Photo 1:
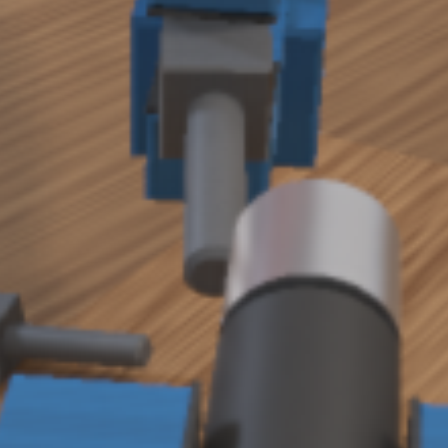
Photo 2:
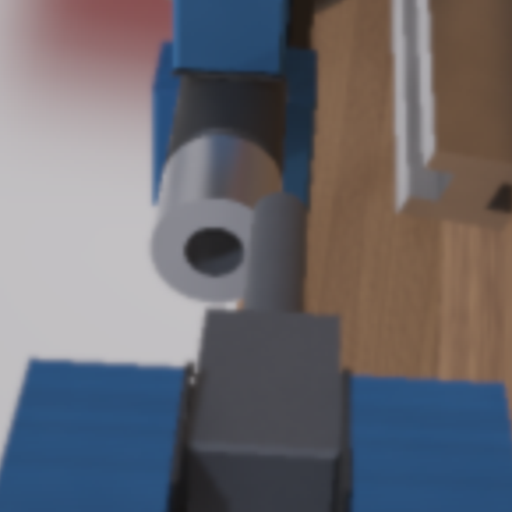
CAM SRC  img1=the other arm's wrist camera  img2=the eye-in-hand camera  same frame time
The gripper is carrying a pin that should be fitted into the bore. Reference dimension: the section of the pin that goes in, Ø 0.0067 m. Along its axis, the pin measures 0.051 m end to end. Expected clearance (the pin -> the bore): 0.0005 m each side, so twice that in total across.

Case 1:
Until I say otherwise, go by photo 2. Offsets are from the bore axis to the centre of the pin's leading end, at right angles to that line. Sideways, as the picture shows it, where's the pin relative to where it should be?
Too far right

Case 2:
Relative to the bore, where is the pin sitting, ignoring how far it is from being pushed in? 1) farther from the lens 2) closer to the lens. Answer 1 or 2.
2

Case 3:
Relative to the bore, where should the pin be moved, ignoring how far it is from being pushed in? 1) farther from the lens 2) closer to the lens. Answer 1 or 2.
1

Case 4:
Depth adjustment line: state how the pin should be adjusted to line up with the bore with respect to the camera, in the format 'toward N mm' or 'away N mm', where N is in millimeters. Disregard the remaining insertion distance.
away 10.4 mm

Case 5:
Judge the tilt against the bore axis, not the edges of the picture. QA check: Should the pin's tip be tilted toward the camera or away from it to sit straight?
The tip should be tilted 6° toward the camera.

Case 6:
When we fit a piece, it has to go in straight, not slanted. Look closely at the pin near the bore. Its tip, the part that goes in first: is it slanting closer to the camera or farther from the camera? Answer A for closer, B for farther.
B
